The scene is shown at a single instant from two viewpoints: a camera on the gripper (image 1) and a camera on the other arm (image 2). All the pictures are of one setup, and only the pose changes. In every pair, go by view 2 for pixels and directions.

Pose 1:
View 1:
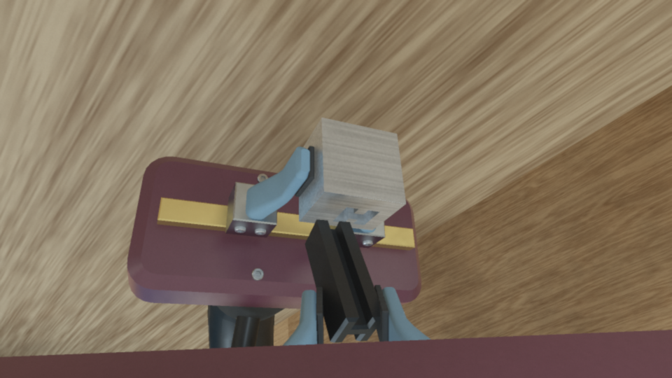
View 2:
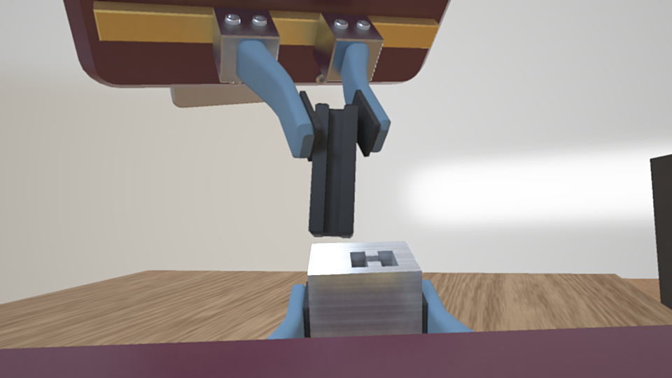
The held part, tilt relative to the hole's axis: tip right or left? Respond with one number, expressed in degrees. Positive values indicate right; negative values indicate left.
-3.6
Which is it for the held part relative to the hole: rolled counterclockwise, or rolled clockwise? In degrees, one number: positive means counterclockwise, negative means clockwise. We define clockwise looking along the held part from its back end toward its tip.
-1.8
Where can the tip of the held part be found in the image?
(331,236)
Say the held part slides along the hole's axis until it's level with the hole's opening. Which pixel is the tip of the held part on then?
(332,259)

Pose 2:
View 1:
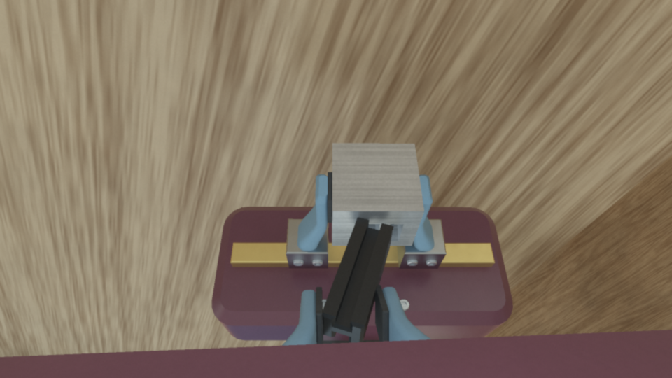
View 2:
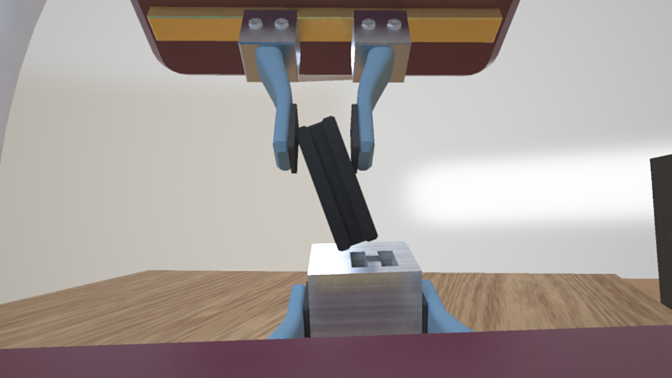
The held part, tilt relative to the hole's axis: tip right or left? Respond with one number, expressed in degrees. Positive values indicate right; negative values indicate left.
+18.8
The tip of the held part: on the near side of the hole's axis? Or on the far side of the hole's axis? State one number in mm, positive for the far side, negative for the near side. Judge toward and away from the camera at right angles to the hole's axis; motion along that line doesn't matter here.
+5.6
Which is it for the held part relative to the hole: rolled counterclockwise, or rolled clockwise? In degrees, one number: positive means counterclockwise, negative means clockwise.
+1.1
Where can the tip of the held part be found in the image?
(358,243)
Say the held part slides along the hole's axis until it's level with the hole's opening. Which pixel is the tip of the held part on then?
(358,251)

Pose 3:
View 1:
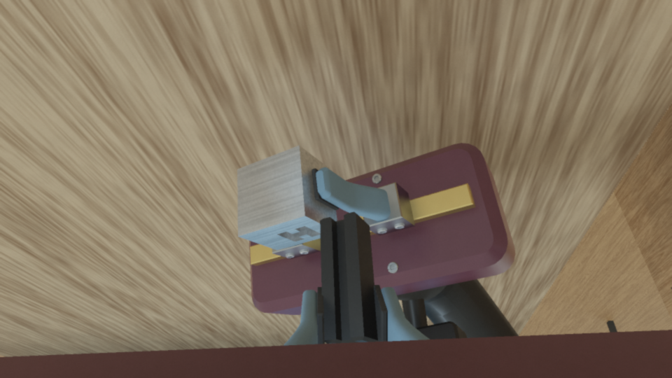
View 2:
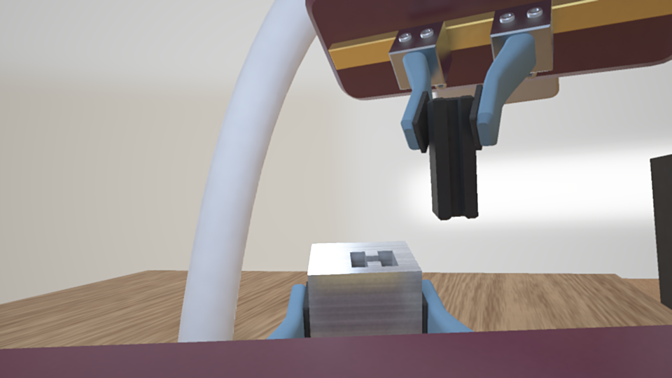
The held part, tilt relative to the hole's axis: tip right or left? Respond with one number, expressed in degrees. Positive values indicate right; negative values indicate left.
+3.1
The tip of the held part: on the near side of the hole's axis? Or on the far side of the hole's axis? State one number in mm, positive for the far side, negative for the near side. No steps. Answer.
+20.7
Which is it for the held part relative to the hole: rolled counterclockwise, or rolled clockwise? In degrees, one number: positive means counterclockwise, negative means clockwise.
-4.0
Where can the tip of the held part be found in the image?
(454,216)
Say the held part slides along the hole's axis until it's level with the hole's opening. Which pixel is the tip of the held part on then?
(454,237)

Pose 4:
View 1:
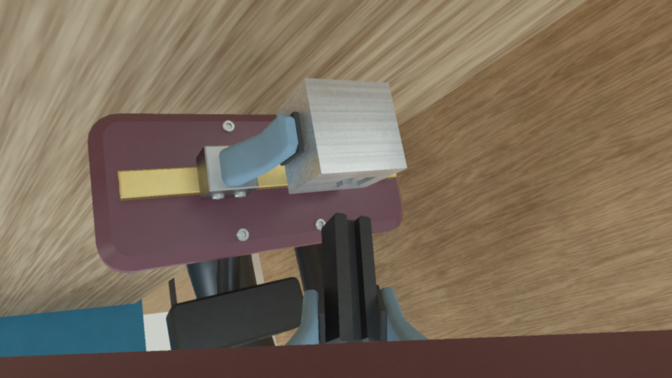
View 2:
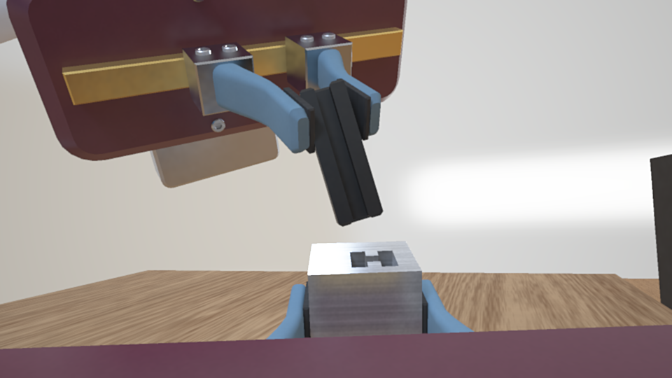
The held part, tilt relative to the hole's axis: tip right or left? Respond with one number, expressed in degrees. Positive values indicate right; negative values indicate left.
+15.5
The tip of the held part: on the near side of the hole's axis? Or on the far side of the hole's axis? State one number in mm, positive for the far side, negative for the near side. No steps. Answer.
-2.1
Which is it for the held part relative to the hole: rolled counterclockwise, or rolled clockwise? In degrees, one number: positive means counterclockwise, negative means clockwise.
+4.2
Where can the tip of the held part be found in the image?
(359,220)
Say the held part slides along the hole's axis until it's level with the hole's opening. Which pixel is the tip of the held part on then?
(360,261)

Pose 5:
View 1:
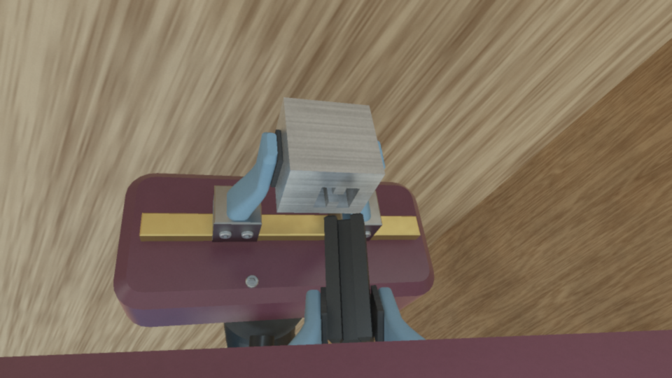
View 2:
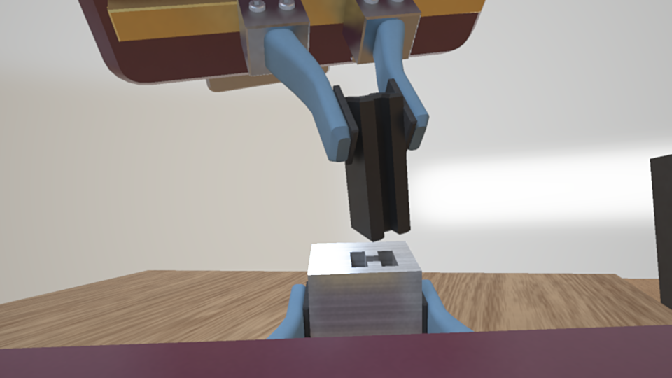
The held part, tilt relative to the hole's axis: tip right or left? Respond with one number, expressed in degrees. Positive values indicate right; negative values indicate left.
+3.4
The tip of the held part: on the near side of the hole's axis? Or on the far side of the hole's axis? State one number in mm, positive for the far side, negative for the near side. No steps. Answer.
-0.3
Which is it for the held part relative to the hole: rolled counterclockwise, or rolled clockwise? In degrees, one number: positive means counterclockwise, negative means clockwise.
+23.1
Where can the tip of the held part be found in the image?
(380,231)
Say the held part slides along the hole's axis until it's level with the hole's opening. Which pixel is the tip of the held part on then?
(380,259)
